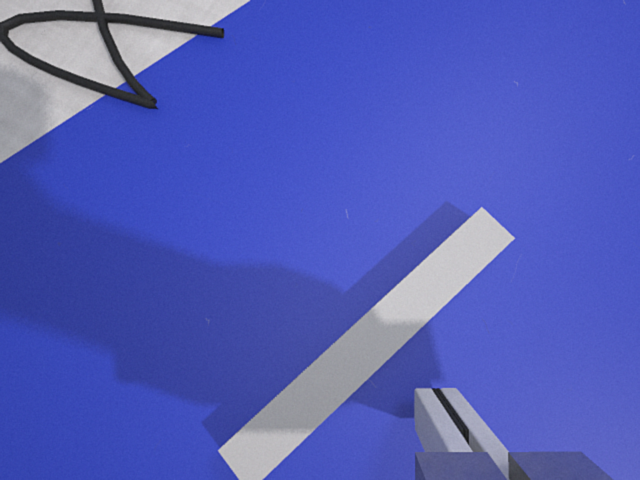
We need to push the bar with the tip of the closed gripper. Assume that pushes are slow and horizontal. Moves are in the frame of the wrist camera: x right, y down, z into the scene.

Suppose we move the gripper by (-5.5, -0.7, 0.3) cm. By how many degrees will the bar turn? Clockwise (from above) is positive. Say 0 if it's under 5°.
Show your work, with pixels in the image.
The push goes from (435, 409) to (284, 386).
In the image, it goes mostly left.
The center of mass is at (372, 338).
The push's line passes below the center of mass.
Pushing left, below the center of mass, turns it clockwise.
Answer: 20
